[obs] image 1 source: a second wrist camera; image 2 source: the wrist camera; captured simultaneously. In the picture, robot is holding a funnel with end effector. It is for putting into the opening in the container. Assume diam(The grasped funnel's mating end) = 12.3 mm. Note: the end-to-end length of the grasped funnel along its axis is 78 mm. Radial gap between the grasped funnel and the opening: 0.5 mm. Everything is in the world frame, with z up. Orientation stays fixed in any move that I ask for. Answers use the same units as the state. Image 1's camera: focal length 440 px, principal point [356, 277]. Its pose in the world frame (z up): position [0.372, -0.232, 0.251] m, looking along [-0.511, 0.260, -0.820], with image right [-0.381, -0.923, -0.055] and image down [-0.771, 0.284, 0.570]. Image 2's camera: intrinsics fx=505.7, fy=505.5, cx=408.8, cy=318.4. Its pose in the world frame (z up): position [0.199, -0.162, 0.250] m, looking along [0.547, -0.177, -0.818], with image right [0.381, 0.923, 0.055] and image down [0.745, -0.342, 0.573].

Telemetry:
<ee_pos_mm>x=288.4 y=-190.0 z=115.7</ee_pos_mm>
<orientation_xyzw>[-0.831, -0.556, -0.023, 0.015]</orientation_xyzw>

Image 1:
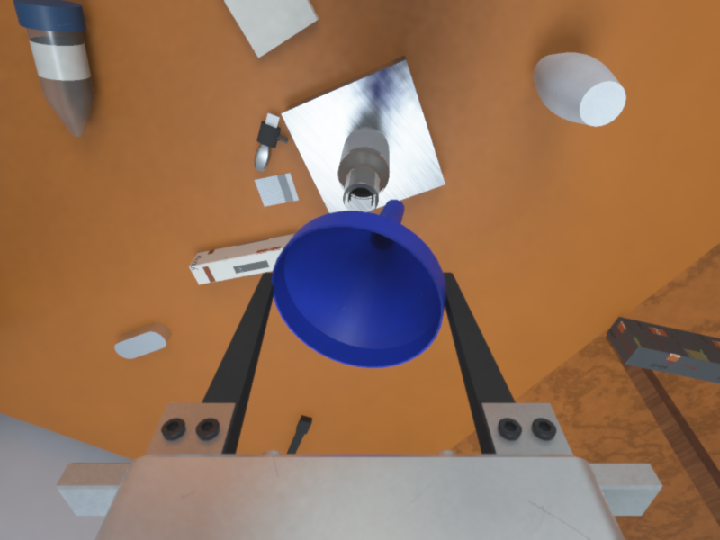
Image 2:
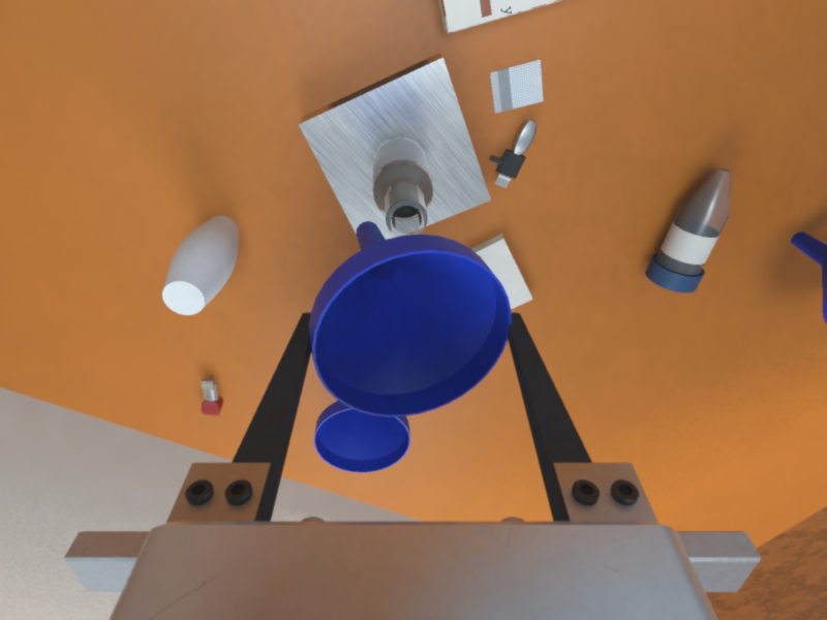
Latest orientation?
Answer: [-0.831, -0.556, -0.023, 0.015]
